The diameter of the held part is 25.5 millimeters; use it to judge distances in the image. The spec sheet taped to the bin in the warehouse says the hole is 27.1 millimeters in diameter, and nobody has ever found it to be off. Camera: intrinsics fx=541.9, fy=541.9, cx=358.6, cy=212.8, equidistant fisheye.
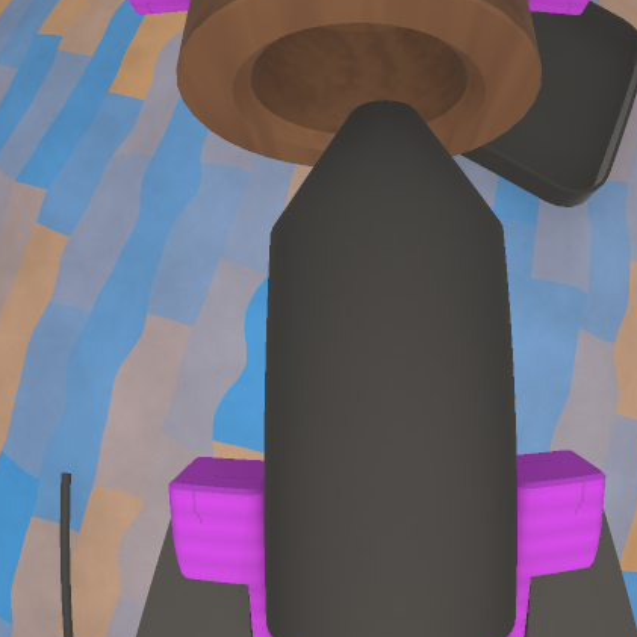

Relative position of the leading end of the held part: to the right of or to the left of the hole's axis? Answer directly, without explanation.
right
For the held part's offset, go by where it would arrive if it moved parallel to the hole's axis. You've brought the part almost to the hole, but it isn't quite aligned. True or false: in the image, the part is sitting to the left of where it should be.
False
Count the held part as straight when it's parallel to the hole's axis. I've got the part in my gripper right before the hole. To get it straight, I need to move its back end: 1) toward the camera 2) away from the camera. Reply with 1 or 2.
2
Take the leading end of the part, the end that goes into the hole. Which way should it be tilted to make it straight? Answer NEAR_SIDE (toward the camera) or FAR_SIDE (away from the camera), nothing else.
NEAR_SIDE
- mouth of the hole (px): (359, 100)
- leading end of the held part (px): (383, 119)
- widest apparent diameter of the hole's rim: 220 px
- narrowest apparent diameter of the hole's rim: 112 px
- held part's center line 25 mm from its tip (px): (388, 327)
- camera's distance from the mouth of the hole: 6.7 cm
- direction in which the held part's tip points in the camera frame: [-0.01, -0.94, 0.35]
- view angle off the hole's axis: 60 degrees
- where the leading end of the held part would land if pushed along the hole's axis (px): (383, 100)
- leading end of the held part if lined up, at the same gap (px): (359, 119)
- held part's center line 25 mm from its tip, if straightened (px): (387, 328)
